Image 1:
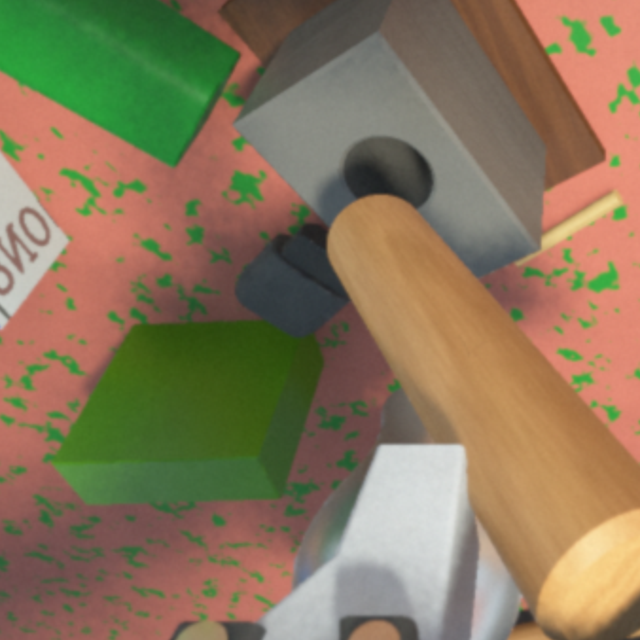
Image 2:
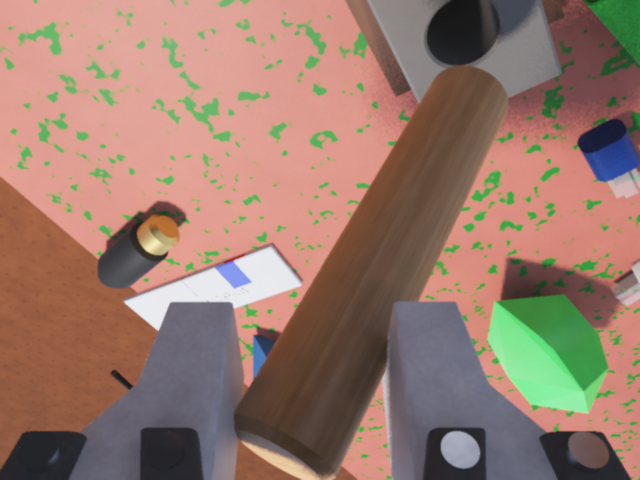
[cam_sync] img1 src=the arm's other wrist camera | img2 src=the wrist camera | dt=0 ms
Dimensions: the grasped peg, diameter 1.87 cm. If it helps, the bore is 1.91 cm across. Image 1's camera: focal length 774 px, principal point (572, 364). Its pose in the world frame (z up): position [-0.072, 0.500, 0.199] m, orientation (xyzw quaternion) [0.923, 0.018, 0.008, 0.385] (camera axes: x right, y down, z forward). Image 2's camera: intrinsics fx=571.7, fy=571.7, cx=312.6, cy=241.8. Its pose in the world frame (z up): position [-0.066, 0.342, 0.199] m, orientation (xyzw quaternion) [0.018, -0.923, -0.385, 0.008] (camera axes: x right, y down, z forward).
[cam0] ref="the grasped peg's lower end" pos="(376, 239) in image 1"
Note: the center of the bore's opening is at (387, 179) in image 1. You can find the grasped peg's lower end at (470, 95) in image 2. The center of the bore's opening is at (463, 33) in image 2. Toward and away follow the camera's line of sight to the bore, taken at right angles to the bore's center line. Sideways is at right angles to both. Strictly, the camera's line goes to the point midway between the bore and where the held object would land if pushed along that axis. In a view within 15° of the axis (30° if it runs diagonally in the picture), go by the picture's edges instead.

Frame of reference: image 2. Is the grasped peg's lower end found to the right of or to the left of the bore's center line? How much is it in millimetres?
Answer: 3.8 mm left

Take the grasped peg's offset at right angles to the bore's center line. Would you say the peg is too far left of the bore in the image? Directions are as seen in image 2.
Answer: Yes

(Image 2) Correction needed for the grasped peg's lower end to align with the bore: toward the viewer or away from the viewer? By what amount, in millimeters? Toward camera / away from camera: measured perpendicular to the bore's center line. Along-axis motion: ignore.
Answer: 1.4 mm toward

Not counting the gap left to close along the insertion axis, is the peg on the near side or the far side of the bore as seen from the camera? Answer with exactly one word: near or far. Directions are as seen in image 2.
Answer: far

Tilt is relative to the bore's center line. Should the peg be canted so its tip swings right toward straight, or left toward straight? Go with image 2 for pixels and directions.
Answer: Left

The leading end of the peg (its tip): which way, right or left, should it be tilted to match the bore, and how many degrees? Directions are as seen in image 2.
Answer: Left, 29°

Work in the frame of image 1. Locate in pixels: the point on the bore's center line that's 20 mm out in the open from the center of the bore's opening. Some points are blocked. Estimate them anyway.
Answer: (370, 235)

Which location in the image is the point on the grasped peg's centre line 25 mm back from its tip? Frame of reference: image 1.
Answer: (418, 298)

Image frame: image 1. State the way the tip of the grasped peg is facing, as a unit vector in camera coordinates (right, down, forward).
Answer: [-0.46, -0.50, 0.73]

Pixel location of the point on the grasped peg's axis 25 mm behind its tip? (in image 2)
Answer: (432, 167)

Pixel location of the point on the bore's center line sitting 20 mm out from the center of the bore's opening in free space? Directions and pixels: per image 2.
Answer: (479, 71)

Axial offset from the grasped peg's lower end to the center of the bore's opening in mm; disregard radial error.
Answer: 25.7 mm

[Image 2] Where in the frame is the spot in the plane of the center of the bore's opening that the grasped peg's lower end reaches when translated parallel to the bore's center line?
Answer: (451, 44)

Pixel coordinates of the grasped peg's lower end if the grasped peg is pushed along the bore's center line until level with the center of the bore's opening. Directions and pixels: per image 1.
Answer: (398, 167)

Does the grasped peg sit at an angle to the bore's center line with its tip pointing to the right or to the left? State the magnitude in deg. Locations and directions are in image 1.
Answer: 21 degrees left

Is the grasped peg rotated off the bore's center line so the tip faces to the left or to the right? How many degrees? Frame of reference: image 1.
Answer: 21 degrees left
